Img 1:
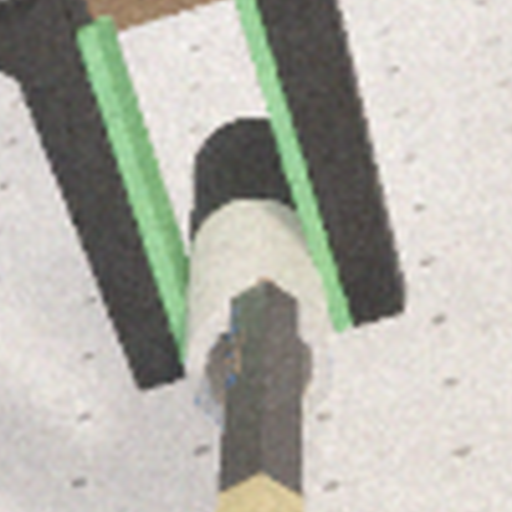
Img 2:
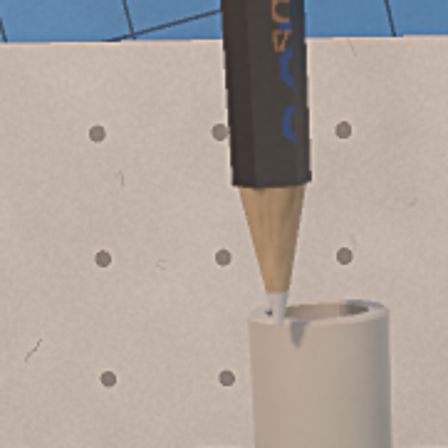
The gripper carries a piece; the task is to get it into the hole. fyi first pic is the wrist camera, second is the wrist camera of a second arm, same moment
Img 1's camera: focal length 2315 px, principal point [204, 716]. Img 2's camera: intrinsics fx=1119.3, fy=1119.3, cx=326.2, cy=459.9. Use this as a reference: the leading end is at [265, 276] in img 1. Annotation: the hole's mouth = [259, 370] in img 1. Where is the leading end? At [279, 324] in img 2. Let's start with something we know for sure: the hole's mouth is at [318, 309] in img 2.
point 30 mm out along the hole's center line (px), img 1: [263, 492]
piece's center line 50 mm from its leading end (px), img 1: [261, 447]
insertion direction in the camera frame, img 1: [0.01, -0.52, 0.86]
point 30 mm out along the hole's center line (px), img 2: [306, 17]
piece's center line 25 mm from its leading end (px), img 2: [265, 64]
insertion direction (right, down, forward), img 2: [0.04, 0.96, 0.29]
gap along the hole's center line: 0 mm
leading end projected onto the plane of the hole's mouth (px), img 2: [279, 326]
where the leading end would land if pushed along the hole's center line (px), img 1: [265, 275]

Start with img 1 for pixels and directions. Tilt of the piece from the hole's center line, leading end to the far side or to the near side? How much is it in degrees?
far side, 4°

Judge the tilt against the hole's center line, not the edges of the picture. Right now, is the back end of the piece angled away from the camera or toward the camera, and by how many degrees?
Toward the camera, 4 degrees

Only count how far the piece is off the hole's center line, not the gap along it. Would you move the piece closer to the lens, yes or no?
No

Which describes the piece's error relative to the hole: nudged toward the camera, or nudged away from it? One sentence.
It's nudged toward the camera.

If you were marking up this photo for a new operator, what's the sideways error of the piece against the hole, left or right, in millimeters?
Right, 1 mm
